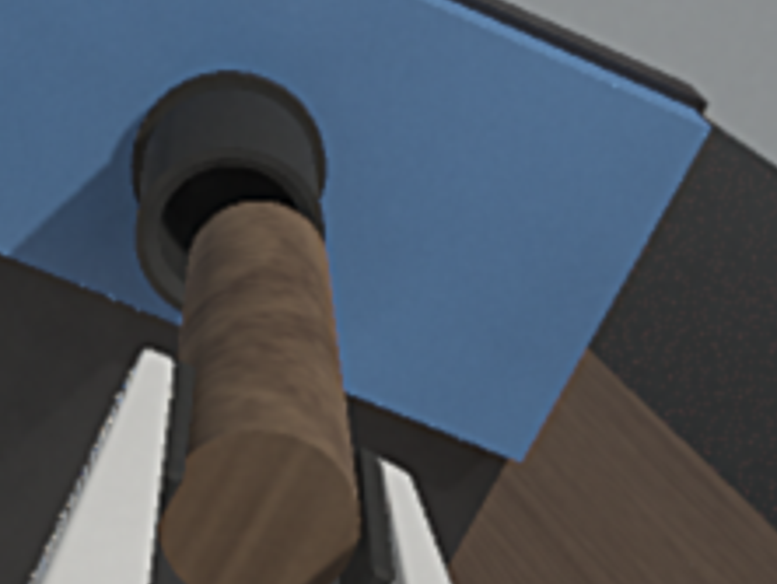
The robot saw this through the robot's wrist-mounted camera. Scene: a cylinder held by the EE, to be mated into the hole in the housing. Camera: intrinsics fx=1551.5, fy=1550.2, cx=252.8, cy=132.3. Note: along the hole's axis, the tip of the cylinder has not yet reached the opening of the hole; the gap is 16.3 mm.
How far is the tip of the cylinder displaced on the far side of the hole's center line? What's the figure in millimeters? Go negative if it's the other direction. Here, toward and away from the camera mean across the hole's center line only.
-2.2

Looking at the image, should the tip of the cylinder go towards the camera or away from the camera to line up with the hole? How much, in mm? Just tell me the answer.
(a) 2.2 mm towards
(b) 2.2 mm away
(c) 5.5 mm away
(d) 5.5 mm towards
b

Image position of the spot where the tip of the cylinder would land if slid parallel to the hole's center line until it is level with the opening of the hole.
[255, 221]

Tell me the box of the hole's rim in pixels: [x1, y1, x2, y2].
[157, 169, 302, 304]

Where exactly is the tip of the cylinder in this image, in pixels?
[258, 268]

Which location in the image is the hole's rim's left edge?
[157, 241]

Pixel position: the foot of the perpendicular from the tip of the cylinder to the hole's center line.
[231, 286]

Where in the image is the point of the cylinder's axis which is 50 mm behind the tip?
[258, 456]

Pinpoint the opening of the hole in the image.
[230, 238]

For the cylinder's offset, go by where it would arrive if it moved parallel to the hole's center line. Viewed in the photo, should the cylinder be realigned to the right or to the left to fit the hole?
Left

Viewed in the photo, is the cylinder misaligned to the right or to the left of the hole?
Right

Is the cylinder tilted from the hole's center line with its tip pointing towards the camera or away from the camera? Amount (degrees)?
away, 2°

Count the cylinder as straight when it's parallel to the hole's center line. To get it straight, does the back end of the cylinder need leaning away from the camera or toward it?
Away from the camera

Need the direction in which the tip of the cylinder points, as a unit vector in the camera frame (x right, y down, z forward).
[0.00, -0.27, 0.96]

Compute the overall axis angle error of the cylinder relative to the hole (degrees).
3°
